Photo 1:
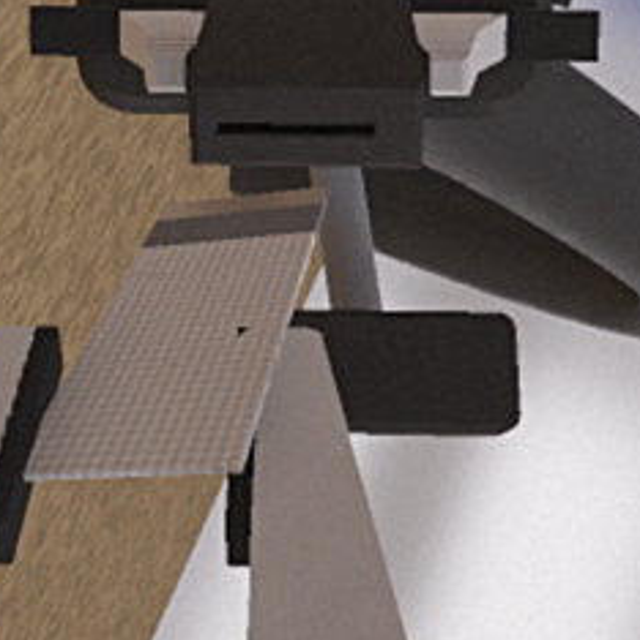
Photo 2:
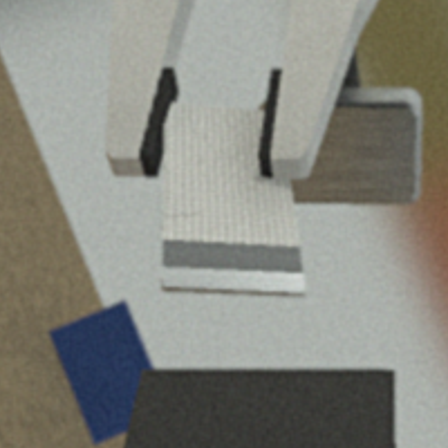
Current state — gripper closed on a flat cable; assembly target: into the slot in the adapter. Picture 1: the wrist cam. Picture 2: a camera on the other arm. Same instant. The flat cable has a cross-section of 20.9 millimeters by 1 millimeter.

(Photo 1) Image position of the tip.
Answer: (246, 199)
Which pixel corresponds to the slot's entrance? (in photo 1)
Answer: (294, 129)
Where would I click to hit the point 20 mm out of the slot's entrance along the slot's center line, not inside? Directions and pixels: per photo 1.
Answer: (290, 203)
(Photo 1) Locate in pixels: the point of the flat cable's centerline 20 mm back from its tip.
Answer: (204, 292)
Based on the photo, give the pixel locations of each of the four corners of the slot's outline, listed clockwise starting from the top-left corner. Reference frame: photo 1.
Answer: (215, 123), (374, 125), (374, 136), (216, 134)
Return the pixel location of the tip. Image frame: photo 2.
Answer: (234, 292)
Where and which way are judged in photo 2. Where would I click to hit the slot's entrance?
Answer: (262, 392)
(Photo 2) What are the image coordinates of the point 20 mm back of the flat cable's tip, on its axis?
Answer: (229, 203)
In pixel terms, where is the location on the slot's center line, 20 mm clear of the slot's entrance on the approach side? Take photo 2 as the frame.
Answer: (274, 284)
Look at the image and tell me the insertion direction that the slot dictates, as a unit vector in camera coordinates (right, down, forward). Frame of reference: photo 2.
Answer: [-0.01, 0.70, -0.71]
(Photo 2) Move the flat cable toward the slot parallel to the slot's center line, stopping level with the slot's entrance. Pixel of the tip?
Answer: (219, 387)
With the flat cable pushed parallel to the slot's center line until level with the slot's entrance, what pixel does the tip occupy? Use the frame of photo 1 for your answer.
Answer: (254, 136)
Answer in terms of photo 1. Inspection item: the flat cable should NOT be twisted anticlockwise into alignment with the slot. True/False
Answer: True
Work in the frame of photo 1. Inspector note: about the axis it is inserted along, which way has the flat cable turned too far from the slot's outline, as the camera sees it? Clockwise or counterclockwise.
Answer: counterclockwise
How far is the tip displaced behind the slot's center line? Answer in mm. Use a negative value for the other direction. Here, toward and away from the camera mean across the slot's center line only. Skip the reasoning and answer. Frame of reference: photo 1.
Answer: 1.5
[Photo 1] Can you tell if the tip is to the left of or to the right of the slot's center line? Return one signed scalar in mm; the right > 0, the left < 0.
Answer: -5.4
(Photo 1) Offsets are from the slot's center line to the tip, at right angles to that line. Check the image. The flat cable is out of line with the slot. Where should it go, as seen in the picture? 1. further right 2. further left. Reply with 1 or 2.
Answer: 1
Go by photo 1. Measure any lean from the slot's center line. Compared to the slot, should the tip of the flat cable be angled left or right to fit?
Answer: Left.
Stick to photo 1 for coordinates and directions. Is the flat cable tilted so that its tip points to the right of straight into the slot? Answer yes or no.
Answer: yes
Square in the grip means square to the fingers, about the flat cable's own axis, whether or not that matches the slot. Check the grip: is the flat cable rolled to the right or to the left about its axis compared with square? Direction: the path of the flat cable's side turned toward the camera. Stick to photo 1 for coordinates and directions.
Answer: left
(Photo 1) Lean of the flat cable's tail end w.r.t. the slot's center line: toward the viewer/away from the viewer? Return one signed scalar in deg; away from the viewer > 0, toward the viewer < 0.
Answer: 1.0
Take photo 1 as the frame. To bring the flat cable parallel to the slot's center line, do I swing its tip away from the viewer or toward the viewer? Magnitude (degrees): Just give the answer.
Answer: 1.0° away
